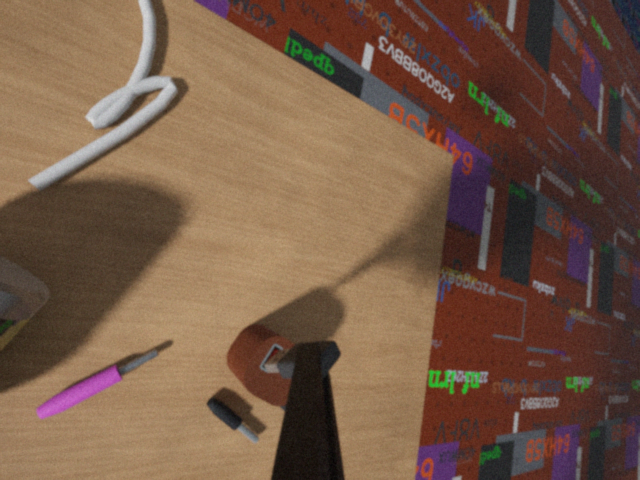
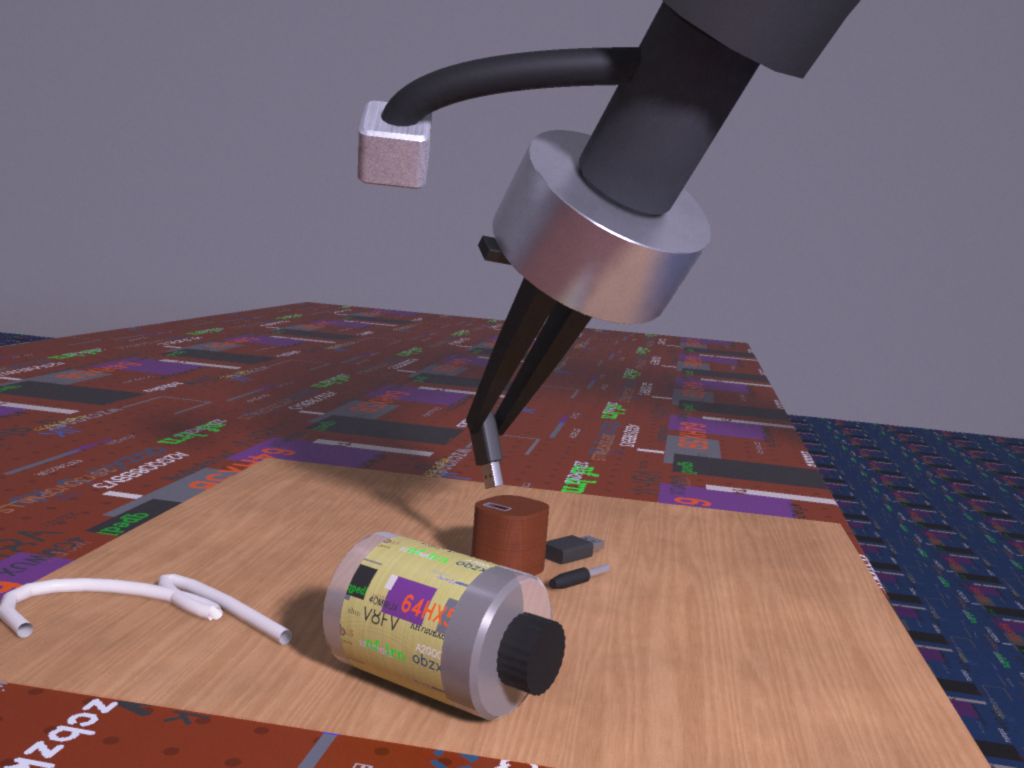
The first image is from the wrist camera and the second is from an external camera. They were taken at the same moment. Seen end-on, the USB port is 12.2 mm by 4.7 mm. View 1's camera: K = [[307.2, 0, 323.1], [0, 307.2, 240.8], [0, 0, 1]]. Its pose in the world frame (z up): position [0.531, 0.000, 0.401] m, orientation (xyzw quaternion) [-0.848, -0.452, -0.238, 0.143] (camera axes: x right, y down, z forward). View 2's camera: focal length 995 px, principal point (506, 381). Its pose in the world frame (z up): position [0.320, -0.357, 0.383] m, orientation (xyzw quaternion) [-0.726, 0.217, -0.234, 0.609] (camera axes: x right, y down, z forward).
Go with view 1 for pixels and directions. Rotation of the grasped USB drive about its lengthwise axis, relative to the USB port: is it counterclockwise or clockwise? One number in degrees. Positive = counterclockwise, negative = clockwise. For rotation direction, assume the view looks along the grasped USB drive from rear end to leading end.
-28
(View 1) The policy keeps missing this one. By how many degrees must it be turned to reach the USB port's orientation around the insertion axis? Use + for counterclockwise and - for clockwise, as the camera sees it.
28°
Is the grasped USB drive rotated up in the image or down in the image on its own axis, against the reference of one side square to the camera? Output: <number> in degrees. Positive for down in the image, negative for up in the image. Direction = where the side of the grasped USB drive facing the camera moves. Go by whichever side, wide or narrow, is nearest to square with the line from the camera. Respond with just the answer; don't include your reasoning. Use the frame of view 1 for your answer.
35
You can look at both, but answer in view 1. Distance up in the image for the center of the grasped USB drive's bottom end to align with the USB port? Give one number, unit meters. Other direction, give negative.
-0.002
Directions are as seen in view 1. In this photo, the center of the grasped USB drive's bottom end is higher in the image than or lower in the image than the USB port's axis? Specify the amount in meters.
0.002 m higher
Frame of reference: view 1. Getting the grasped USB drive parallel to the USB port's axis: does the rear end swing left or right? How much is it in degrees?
17° left
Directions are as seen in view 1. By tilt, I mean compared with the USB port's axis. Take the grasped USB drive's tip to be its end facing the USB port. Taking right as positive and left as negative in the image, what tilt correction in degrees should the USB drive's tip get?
17°
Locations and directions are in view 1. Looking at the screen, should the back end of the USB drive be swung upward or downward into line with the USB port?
downward
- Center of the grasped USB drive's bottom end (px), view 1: (273, 360)
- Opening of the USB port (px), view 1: (271, 358)
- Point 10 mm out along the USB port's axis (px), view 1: (279, 363)
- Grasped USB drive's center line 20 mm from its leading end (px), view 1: (301, 359)
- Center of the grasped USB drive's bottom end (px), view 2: (494, 487)
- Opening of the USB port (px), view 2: (497, 506)
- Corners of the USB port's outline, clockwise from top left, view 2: (484, 504), (490, 503), (510, 508), (504, 510)
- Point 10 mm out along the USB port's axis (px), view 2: (498, 487)
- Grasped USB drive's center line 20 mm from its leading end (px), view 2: (486, 447)
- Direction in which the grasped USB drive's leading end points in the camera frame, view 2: [0.19, 0.97, -0.13]
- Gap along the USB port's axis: 0.011 m
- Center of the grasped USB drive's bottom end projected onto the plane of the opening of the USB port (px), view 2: (492, 508)
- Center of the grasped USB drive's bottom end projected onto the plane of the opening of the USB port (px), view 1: (265, 354)
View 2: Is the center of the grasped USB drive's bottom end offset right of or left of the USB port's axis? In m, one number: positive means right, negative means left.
-0.002
